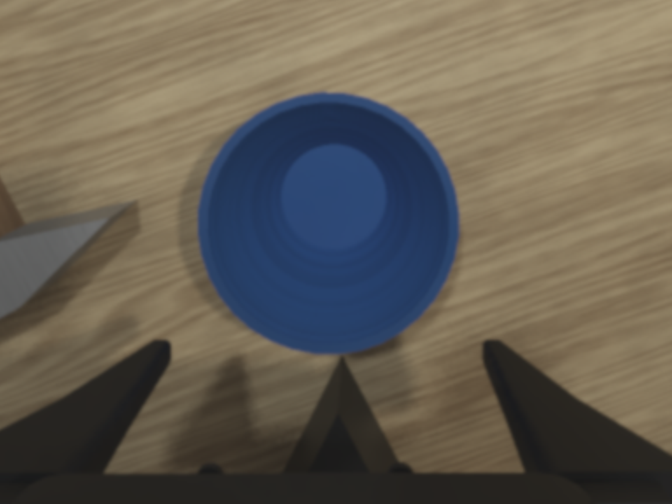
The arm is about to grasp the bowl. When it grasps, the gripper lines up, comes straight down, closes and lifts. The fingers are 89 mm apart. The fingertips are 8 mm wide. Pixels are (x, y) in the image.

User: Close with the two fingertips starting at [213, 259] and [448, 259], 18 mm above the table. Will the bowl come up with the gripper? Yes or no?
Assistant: Yes
